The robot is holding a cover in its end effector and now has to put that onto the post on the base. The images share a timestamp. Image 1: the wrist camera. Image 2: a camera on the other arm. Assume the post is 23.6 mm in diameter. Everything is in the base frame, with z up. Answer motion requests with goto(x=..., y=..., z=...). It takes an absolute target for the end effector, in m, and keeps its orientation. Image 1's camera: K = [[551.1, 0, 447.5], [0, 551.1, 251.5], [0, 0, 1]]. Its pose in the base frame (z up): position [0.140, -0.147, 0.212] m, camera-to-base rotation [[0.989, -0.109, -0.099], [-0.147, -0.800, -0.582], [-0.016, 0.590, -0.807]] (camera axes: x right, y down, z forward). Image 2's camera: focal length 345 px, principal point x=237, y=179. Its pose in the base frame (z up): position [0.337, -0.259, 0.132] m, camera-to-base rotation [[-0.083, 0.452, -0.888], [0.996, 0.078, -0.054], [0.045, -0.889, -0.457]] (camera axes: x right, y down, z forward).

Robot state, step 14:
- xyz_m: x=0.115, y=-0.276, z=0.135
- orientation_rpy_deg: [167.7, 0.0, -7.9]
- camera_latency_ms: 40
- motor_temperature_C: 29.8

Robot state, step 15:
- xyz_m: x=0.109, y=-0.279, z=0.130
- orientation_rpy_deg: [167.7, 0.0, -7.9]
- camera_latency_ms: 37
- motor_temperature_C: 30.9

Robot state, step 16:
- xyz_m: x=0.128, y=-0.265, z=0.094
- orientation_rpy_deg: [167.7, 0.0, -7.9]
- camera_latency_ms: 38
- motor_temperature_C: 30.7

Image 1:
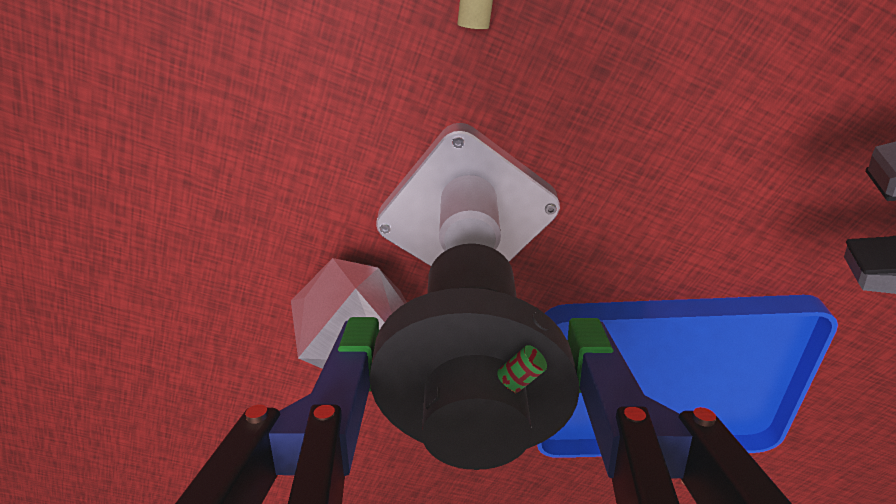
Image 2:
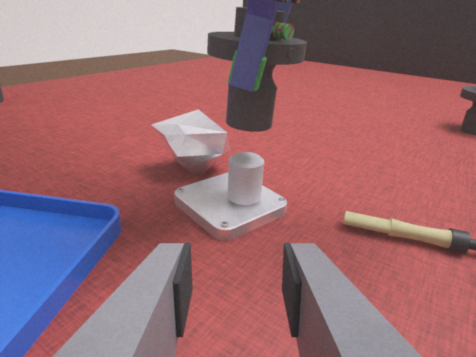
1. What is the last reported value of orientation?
[167.7, 0.0, -7.9]
